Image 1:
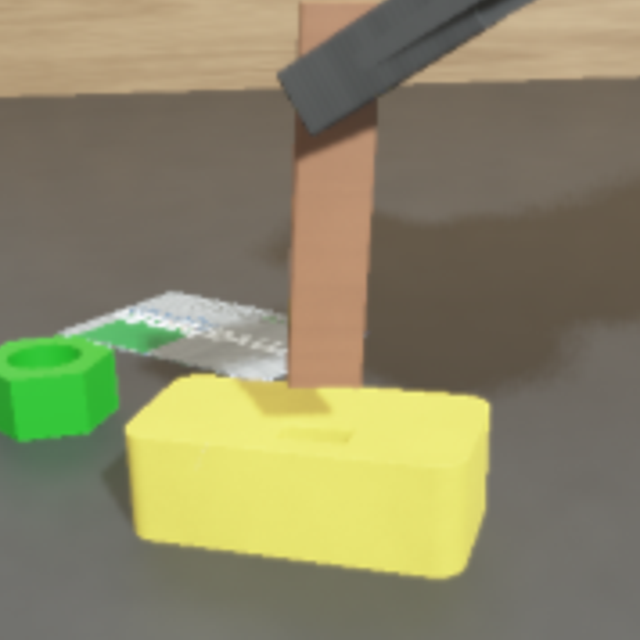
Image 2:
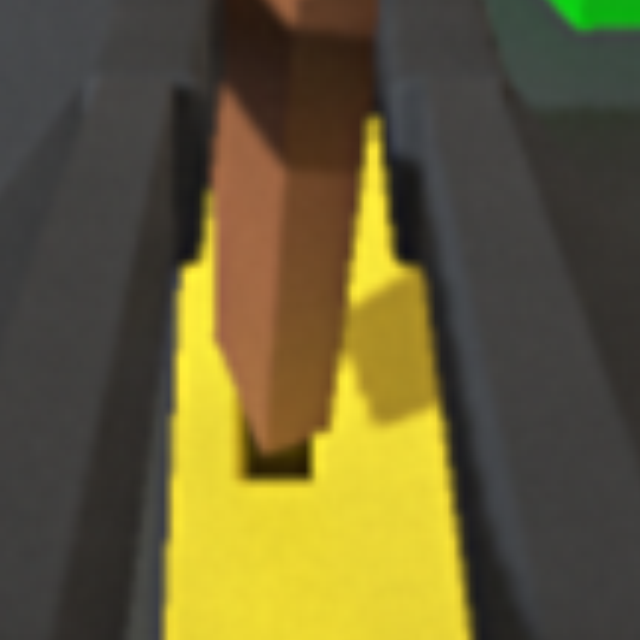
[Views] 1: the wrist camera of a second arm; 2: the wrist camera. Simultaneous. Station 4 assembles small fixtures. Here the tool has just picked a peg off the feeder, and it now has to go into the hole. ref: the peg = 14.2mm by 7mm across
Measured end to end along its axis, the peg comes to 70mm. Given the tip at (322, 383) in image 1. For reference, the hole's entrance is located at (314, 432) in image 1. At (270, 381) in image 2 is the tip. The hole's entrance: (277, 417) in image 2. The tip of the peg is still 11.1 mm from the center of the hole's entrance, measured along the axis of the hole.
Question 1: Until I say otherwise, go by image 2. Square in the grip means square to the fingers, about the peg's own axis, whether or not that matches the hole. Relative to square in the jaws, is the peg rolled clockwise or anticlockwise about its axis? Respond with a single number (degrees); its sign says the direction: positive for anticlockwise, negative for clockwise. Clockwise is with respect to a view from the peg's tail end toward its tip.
+21
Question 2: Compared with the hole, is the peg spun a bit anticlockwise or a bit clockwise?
anticlockwise
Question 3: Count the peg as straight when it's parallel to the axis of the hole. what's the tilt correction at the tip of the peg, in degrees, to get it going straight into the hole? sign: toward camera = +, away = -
+3°
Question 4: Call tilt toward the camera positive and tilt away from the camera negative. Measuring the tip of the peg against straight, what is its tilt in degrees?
-3°
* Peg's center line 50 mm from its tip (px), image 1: (335, 121)
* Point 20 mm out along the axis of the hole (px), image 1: (312, 338)
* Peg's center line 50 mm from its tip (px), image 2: (292, 79)
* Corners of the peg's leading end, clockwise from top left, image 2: (210, 332), (278, 311), (333, 431), (262, 453)
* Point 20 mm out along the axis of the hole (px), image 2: (275, 314)
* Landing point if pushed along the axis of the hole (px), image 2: (272, 435)
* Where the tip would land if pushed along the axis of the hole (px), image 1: (323, 434)
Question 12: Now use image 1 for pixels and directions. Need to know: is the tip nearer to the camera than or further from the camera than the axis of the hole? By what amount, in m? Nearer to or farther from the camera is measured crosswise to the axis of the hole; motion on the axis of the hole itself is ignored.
Nearer, 0.001 m
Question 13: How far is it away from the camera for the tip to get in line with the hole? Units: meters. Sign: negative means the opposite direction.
+0.001
